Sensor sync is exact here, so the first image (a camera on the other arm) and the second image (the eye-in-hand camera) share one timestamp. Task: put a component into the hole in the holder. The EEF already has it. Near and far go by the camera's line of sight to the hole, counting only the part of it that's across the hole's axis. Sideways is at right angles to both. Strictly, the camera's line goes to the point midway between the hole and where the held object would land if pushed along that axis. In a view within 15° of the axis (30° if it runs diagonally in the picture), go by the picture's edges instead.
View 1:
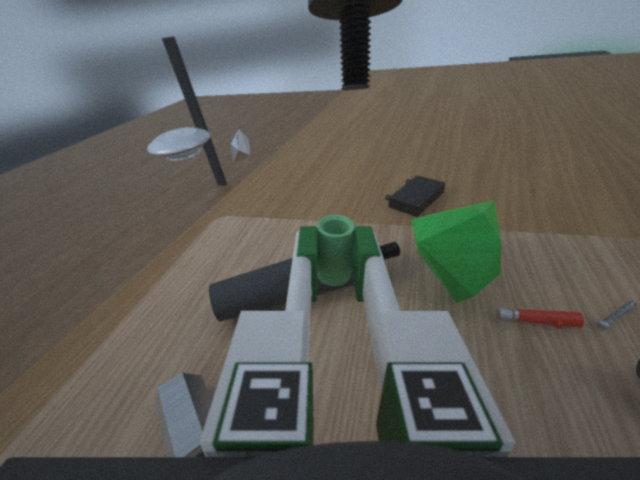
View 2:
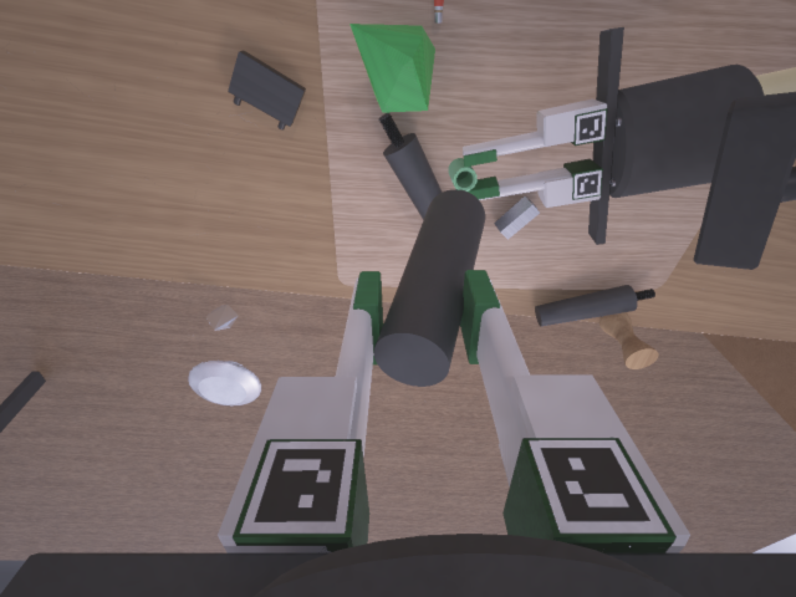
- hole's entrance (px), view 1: (335, 224)
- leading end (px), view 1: (355, 88)
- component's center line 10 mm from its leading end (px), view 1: (355, 53)
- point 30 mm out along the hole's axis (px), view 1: (338, 154)
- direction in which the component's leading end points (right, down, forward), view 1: [0.06, 0.92, 0.38]
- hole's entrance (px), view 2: (465, 180)
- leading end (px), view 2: (461, 198)
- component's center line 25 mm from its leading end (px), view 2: (454, 219)
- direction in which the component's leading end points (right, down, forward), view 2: [0.26, -0.62, 0.74]
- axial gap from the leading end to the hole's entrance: 49.1 mm
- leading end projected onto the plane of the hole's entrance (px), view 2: (450, 174)
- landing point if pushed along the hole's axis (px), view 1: (347, 213)

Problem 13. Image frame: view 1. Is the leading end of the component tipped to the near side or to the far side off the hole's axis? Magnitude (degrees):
near side, 15°

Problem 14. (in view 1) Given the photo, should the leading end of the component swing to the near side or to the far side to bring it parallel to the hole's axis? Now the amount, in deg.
far side, 15°

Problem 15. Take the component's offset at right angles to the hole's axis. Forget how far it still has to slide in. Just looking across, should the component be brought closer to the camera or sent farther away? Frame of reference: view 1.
closer

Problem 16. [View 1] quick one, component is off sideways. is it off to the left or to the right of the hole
to the right

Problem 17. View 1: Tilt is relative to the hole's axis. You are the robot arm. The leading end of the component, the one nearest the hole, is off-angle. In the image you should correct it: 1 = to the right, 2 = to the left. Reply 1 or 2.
2

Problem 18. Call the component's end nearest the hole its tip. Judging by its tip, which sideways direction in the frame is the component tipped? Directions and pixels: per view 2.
Right
